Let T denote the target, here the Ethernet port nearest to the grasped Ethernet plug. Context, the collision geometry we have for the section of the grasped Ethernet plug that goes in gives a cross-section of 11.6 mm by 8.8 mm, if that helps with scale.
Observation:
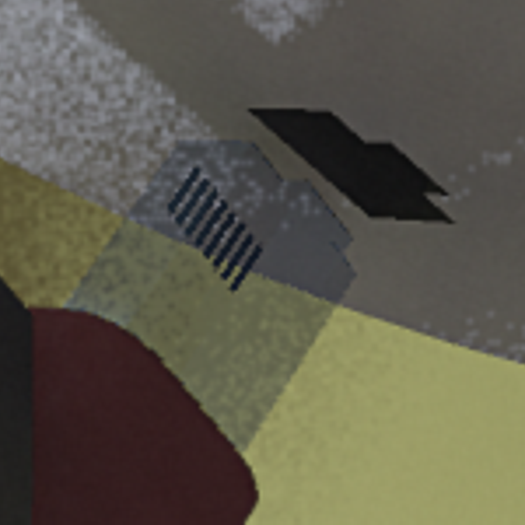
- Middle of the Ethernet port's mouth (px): [350, 165]
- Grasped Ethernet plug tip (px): [270, 203]
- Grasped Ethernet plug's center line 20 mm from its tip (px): [92, 470]
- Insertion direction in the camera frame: [0.44, -0.76, 0.48]
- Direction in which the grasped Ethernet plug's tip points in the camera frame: [0.55, -0.63, 0.54]
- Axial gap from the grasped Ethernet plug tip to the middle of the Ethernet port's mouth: 3 mm
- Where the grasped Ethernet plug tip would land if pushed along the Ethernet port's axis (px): [290, 158]
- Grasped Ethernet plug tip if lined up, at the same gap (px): [330, 211]
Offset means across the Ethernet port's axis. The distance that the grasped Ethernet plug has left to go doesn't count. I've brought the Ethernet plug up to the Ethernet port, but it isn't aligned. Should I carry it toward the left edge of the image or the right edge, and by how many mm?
The right edge, 3 mm
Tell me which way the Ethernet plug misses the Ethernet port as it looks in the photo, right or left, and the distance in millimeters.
Left, 3 millimeters
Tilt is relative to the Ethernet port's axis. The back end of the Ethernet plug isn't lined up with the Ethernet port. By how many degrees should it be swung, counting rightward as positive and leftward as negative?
+8°
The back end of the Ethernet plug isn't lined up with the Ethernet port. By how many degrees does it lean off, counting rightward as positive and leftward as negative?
-8°
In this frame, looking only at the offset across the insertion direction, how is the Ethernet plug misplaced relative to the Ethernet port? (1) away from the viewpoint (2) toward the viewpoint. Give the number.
1
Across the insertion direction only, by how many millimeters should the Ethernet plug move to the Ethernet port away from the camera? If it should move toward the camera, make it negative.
-3 mm
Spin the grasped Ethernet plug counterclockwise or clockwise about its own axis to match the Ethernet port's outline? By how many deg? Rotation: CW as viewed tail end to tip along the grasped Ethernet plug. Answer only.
0 degrees
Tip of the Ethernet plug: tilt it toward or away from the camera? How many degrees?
Toward, 7°
